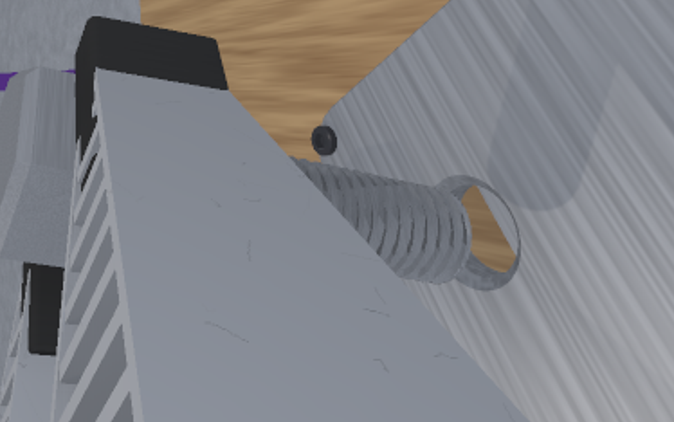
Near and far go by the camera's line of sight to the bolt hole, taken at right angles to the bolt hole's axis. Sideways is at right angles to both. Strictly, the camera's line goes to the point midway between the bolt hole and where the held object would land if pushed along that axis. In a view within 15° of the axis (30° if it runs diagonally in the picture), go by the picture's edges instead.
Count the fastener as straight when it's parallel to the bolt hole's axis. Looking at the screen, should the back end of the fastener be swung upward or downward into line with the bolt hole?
downward
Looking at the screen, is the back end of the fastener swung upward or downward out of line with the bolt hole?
upward
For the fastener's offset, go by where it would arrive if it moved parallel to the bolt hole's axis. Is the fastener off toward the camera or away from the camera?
toward the camera
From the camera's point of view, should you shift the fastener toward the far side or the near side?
The far side
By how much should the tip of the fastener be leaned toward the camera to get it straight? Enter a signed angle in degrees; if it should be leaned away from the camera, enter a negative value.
-3°
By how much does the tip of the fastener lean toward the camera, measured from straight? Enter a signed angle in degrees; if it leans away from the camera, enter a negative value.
3°
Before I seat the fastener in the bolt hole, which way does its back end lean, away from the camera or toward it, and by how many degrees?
Away from the camera, by 3 degrees.
